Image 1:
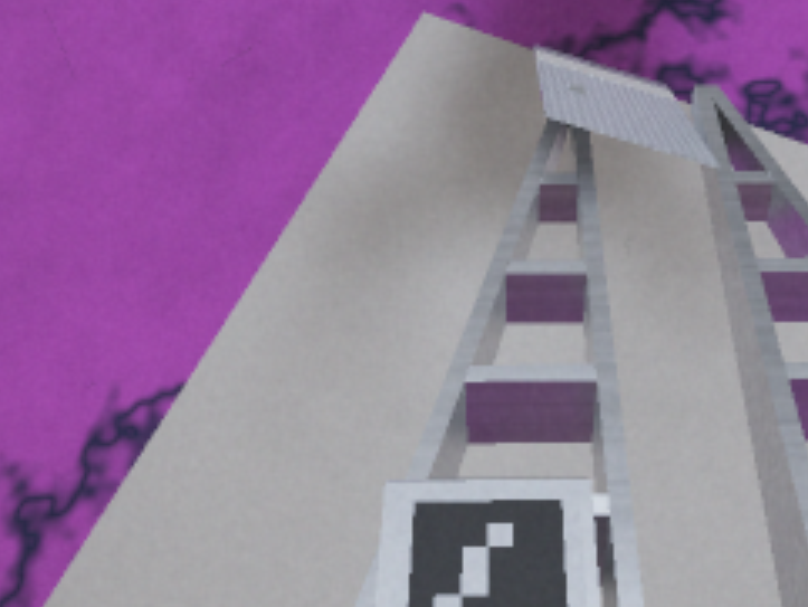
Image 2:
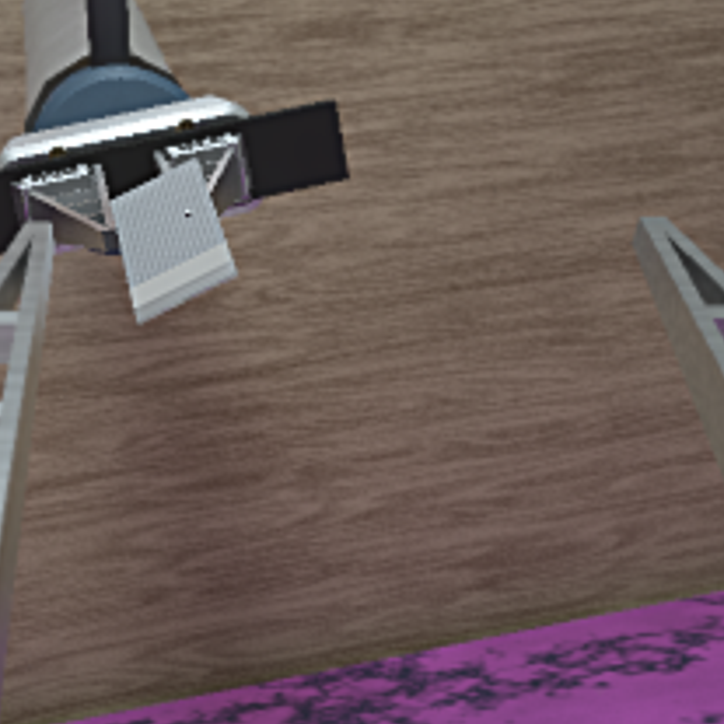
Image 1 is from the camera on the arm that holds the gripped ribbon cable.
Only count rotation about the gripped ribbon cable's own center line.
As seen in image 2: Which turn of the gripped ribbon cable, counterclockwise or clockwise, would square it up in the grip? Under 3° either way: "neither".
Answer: Clockwise
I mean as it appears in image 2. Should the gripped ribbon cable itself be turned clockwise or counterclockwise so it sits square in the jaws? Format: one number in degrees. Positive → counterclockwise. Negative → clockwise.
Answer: -18
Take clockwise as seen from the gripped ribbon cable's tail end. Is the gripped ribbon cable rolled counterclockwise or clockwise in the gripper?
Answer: Clockwise
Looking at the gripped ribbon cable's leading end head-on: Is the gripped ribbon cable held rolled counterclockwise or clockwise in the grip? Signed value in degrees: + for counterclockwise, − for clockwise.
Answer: 18
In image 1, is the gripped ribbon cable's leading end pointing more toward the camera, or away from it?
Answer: Away
